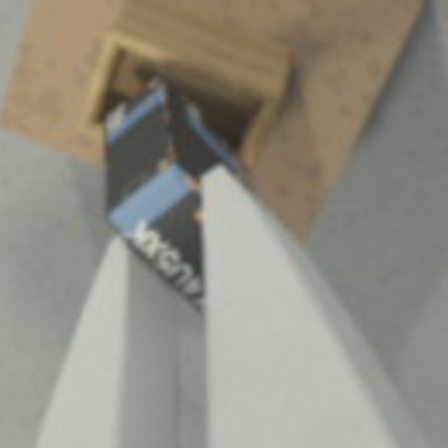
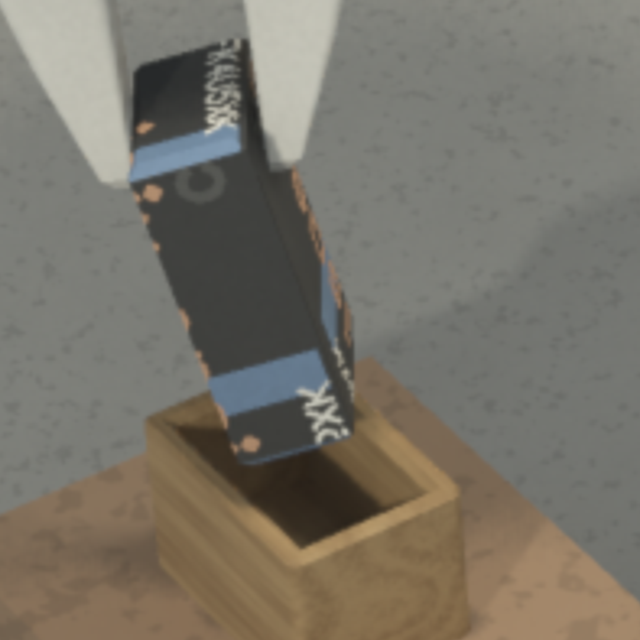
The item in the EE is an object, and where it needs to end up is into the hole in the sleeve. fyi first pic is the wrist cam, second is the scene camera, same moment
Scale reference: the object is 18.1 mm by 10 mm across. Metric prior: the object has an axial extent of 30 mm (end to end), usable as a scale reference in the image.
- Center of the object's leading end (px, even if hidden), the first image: (177, 141)
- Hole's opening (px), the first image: (176, 115)
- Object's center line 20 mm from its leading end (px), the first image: (187, 207)
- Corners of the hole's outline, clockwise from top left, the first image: (118, 48), (263, 105), (231, 180), (92, 125)
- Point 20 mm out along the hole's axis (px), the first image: (146, 189)
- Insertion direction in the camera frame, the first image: [0.18, -0.51, 0.84]
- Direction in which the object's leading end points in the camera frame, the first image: [-0.06, -0.44, 0.90]
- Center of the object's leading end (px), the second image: (300, 399)
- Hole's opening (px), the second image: (300, 453)
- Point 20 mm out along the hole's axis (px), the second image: (282, 262)
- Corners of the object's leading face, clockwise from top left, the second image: (254, 360), (346, 335), (347, 439), (253, 464)
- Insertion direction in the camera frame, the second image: [0.02, 0.81, 0.59]
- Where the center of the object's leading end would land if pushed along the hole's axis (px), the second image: (304, 439)
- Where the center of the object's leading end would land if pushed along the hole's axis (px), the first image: (183, 127)
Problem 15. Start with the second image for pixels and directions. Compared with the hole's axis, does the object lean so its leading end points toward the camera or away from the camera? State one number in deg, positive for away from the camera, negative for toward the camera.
-6
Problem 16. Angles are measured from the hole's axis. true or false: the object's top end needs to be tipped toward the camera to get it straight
true
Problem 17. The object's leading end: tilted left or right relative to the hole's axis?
Right
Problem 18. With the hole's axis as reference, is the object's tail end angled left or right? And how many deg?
Left, 13°
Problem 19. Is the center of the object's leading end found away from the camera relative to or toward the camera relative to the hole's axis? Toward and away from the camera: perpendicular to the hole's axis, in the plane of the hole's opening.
Away
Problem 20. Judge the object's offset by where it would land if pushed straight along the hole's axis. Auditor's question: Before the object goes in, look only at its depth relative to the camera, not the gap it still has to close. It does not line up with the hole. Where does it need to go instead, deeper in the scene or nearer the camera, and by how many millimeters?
Nearer the camera, 1.9 mm
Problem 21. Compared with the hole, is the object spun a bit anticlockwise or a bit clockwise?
clockwise
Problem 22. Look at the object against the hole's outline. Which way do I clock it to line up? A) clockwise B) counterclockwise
B
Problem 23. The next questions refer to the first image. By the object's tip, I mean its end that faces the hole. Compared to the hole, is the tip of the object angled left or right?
Left.
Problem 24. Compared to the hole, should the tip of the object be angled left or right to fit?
Right.
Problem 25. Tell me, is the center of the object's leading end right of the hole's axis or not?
Yes
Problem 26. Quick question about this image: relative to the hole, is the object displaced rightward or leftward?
It's displaced rightward.
